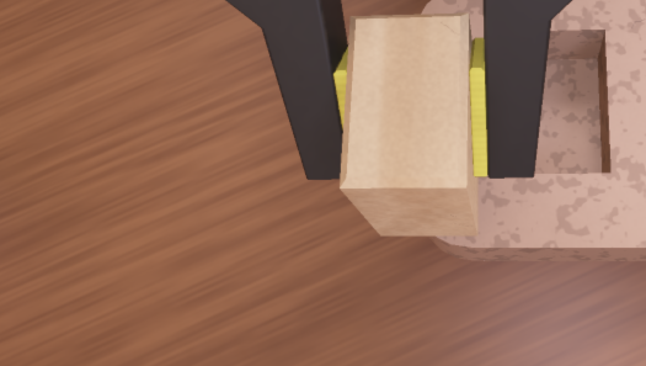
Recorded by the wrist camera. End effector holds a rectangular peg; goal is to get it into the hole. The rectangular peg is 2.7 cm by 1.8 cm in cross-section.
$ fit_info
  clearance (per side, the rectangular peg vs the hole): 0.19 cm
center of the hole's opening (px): (552, 100)
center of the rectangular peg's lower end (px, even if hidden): (431, 168)
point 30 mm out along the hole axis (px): (563, 23)
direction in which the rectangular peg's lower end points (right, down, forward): [0.09, 0.25, 0.96]
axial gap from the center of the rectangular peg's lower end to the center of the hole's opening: 5 mm
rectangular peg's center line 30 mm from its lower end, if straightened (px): (408, 105)
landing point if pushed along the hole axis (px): (434, 175)
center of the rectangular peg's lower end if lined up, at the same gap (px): (554, 90)
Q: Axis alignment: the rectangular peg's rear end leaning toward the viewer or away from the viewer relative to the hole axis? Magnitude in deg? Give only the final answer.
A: 0°
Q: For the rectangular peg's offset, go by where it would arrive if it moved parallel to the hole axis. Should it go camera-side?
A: No.
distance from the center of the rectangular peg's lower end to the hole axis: 28 mm
